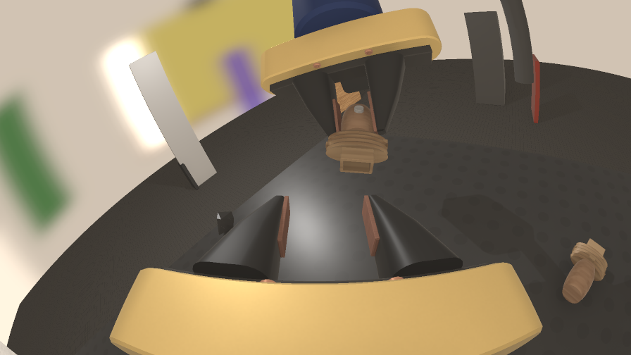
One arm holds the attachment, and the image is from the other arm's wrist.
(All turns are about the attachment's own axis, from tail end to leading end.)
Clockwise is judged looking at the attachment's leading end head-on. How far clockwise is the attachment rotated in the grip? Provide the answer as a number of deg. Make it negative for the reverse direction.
+18
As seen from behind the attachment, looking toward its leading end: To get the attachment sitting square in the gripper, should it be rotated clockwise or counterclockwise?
Clockwise
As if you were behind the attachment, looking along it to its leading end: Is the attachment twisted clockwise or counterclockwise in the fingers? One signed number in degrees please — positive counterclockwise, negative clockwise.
+18
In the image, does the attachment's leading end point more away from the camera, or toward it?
Toward
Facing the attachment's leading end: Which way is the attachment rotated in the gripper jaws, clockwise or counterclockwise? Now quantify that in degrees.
Clockwise, 18 degrees
